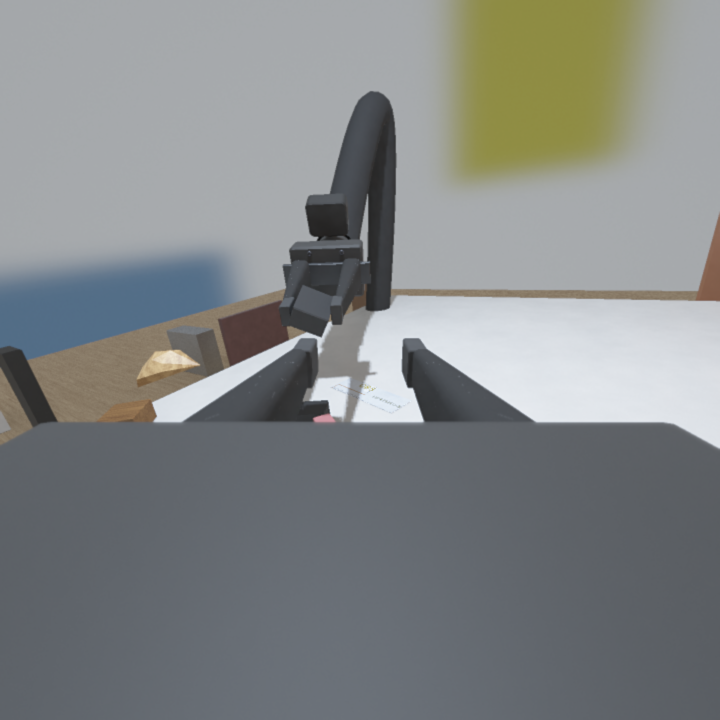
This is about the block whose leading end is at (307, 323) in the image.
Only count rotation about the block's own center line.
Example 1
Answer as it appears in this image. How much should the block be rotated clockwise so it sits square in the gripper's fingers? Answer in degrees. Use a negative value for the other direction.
-25.4
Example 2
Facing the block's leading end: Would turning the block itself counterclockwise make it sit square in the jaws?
yes
